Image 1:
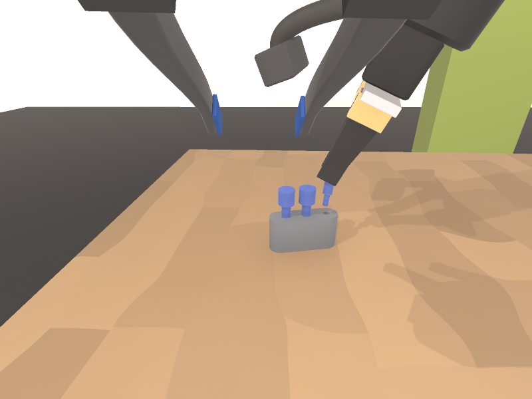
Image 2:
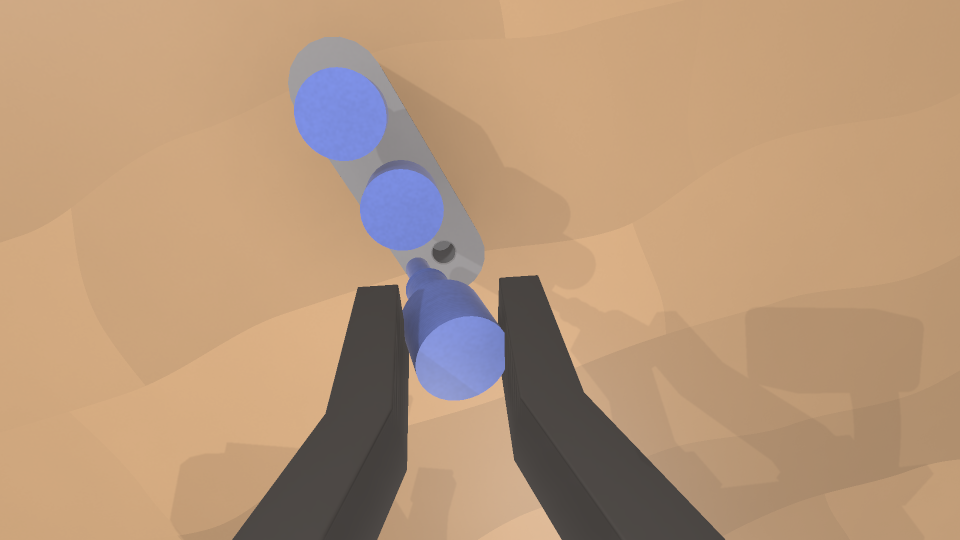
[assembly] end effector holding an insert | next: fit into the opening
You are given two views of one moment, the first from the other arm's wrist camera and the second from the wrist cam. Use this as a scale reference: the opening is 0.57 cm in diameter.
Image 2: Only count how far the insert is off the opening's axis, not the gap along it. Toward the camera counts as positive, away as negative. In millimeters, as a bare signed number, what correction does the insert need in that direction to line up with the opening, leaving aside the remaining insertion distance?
-1.2

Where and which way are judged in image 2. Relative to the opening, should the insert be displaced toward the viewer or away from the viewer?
Away from the viewer

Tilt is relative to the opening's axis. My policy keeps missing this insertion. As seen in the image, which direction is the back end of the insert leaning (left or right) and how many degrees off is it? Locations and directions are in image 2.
Right, 8 degrees

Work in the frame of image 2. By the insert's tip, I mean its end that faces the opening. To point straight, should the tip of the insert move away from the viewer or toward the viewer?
away

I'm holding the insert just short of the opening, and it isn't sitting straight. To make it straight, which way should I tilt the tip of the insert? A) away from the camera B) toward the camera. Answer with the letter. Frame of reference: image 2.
A

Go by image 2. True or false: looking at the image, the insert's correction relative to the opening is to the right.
True

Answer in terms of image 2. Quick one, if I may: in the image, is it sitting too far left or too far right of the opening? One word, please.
left
